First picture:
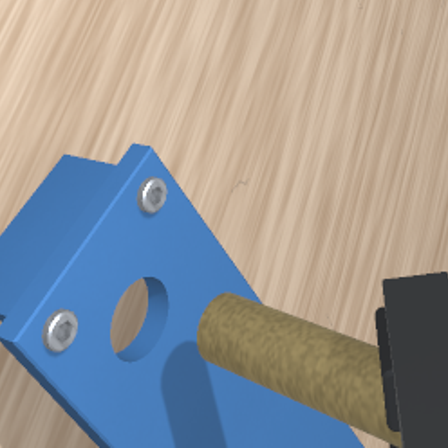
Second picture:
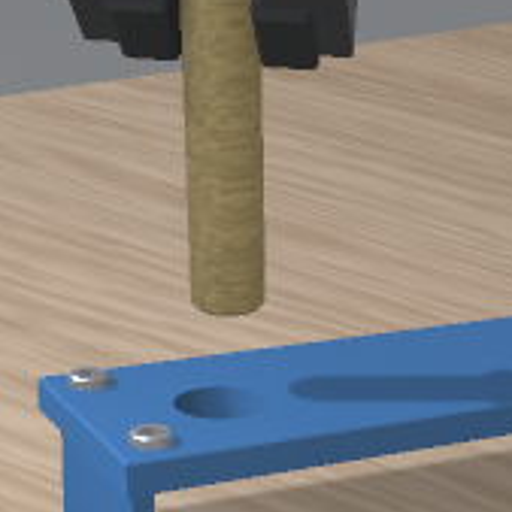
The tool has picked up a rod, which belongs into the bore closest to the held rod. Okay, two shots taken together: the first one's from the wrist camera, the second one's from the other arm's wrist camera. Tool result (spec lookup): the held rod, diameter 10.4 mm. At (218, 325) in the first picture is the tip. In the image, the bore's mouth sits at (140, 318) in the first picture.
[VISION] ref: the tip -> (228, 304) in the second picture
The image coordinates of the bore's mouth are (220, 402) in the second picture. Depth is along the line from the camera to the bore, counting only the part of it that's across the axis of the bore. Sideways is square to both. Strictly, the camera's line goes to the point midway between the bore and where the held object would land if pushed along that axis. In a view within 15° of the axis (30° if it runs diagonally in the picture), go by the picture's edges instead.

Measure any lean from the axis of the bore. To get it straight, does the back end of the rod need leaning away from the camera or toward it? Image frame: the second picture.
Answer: Away from the camera
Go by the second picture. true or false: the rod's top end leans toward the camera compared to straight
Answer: true
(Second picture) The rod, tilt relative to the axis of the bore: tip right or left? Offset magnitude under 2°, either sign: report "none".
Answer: none
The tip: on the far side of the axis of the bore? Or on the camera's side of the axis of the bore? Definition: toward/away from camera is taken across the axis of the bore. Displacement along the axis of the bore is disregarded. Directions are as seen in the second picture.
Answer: Far side
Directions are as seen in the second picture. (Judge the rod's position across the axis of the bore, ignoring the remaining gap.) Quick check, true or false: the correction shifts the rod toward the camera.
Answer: True
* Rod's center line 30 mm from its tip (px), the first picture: (358, 383)
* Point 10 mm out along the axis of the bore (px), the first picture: (183, 333)
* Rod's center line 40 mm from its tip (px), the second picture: (221, 29)
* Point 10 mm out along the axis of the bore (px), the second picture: (220, 336)
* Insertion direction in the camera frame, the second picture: [-0.09, 0.93, 0.36]
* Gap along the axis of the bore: 13.3 mm
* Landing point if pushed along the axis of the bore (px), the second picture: (228, 391)
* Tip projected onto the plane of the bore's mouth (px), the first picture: (161, 307)
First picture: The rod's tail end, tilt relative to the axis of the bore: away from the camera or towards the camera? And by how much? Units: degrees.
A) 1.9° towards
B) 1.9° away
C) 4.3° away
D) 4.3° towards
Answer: D
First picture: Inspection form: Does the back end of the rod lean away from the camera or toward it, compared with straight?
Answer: The back end leans 4.3° toward the camera.
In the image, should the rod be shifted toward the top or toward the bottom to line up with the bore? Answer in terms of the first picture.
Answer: Toward the bottom
